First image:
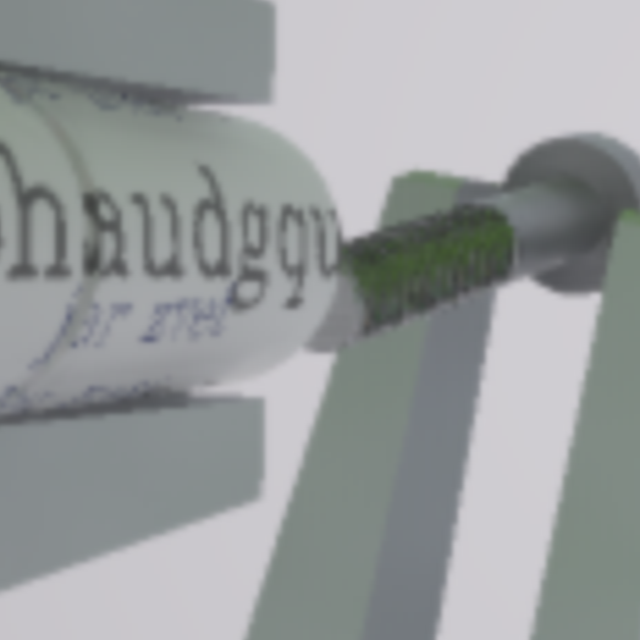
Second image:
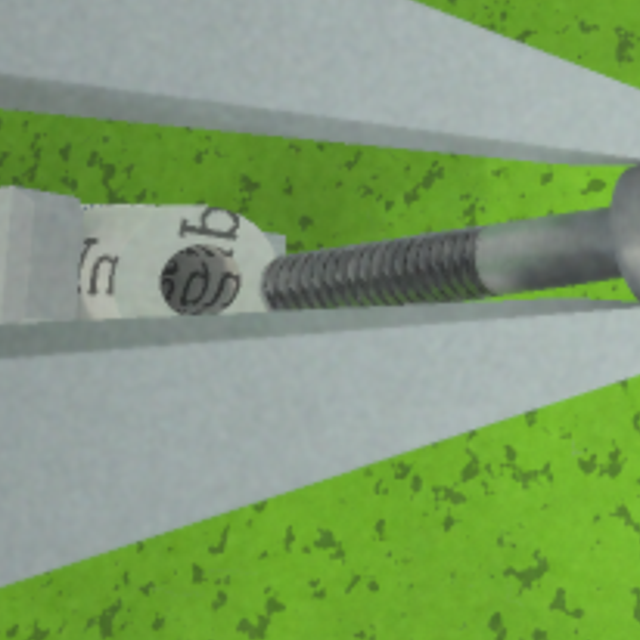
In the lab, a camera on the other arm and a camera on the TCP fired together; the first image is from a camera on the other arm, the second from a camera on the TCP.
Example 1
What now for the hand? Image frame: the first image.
Swing the held screw's back end 11° down in the image and 12° away from the camera, pivoting on its leading end. Shift the held screw 3.8 mm up in the image and 1.1 mm towards the camera. Then push it straight in.
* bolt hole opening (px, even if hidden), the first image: (209, 249)
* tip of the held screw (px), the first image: (315, 304)
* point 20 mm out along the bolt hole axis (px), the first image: (333, 252)
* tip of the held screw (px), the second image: (288, 291)
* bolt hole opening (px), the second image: (201, 281)
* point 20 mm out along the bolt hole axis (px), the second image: (330, 287)
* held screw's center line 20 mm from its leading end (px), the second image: (464, 264)
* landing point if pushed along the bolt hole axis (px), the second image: (163, 284)
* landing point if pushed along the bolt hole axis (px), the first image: (193, 309)

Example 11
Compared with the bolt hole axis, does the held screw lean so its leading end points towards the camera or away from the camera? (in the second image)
towards

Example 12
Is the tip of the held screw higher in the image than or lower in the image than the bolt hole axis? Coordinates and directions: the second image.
lower

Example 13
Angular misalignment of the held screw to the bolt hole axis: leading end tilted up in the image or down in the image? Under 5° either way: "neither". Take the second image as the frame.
down

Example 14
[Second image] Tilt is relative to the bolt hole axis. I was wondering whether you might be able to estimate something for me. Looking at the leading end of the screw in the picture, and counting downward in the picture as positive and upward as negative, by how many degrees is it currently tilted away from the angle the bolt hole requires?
+11°
